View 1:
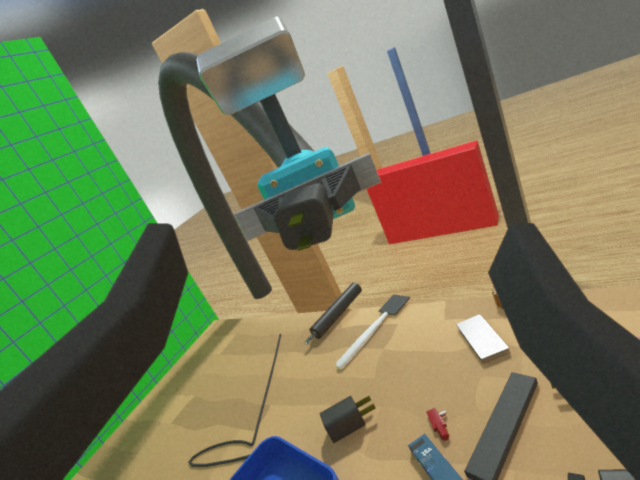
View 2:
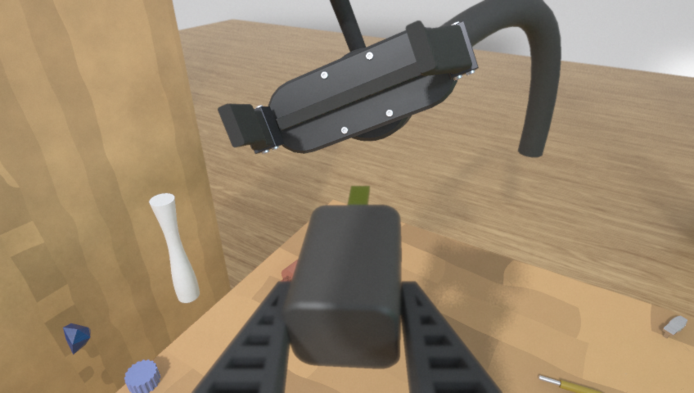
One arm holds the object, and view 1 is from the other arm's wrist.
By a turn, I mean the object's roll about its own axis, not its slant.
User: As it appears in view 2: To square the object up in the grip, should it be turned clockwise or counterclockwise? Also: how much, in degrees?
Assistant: clockwise, 6 degrees
